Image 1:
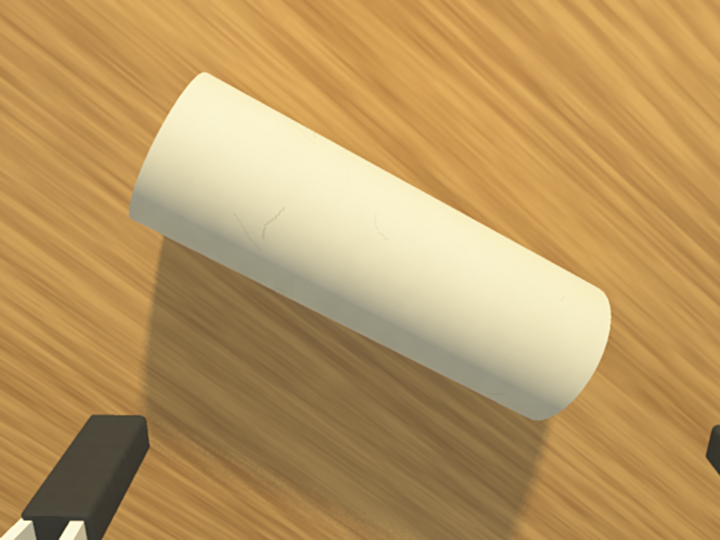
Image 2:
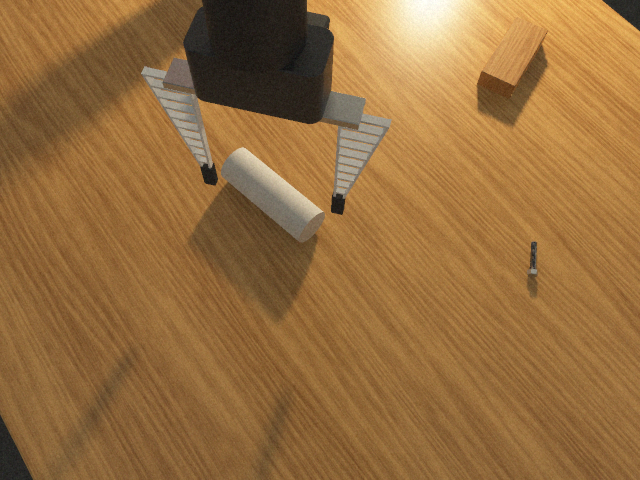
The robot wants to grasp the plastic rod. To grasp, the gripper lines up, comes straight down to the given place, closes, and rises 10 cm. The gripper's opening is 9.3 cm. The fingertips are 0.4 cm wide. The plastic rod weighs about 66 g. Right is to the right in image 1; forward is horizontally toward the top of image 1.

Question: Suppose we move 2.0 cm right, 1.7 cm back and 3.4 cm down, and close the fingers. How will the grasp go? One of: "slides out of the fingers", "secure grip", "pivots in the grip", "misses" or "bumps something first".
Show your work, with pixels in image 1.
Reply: Open fingertips: [294, 407] and [711, 414]
Their height above the table: 1.7 cm
Way in: clear.
The fingers overlap it by 0.6 cm from their tips.
They meet a corner or a slope.
That's too steep for friction to hold.
Answer: slides out of the fingers
